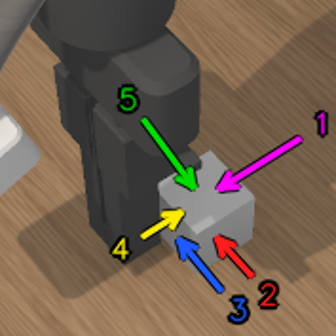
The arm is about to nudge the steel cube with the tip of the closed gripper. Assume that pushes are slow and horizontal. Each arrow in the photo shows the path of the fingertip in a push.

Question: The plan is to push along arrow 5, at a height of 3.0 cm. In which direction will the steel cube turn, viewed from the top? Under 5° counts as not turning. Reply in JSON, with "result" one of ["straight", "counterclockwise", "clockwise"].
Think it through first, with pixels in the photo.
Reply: The push goes from [144, 120] to [192, 186].
In the photo, it goes mostly down.
The center of mass is at [203, 212]. Projected to the push's height, it's at [203, 197].
The push's line passes through the center of mass.
Pushing down, through the center of mass, slides it with almost no turn.
Answer: {"result": "straight"}
